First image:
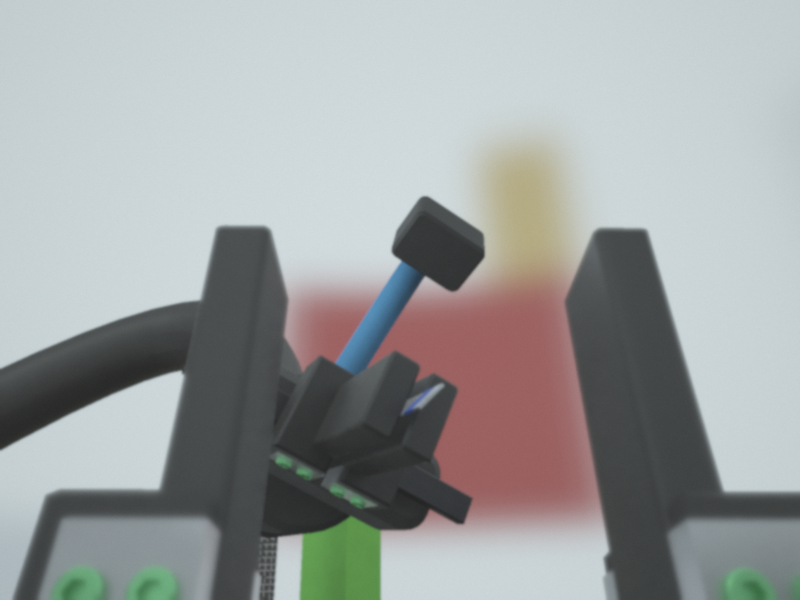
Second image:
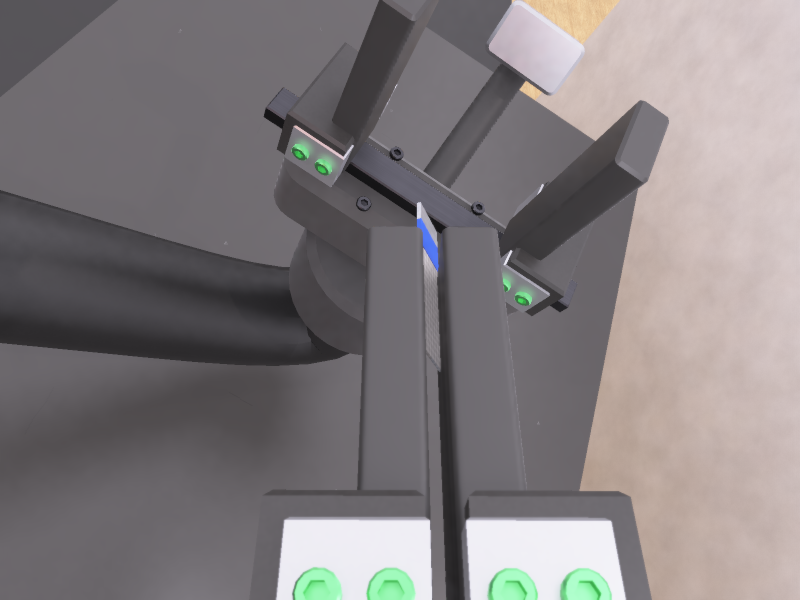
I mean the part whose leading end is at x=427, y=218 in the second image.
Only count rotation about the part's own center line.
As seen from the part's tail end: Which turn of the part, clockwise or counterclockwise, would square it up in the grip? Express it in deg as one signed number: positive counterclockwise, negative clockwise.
-22
